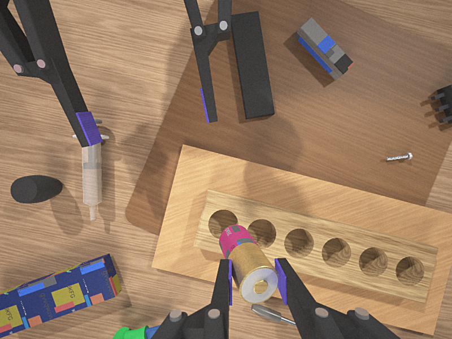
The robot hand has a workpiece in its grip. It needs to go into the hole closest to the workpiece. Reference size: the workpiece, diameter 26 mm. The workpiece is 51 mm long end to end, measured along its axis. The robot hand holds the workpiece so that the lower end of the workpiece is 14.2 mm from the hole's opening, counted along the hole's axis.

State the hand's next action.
Tilt the workpiece's tail end 13 deg left and 15 deg closer to the camera, pivoting on its tip. Shift the workpiece 8 mm left and 9 mm closer to the camera. Then guide it straight in.
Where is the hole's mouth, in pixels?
(223, 224)
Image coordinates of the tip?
(234, 239)
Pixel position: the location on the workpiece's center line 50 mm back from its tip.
(260, 285)
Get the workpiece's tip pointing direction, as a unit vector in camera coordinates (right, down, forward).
[-0.27, -0.23, 0.94]
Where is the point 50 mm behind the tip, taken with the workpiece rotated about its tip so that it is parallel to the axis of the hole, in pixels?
(239, 269)
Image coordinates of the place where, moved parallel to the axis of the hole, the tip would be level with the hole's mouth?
(233, 233)
